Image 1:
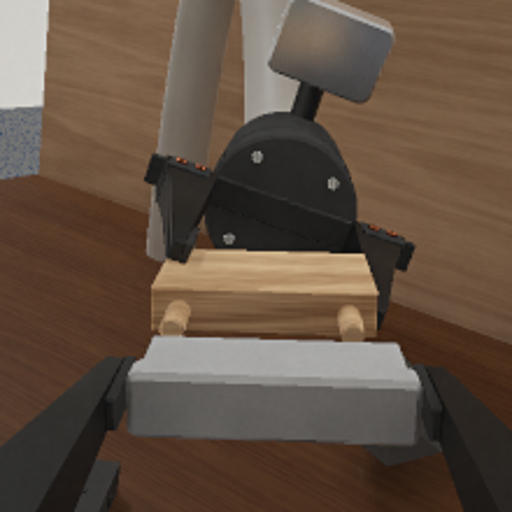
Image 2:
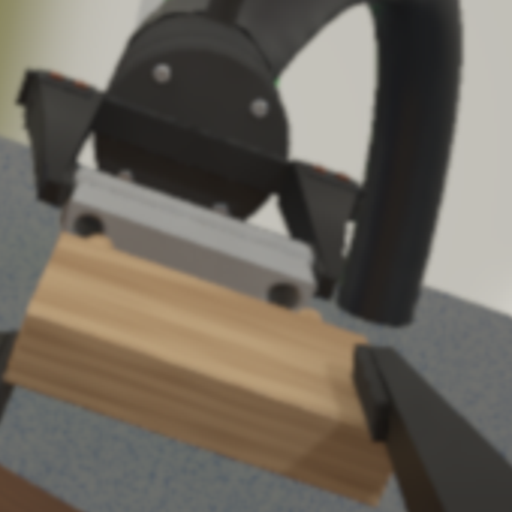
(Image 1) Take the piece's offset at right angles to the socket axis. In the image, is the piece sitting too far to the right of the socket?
No

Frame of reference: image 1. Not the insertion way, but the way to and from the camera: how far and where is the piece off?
1.6 mm too close to the camera
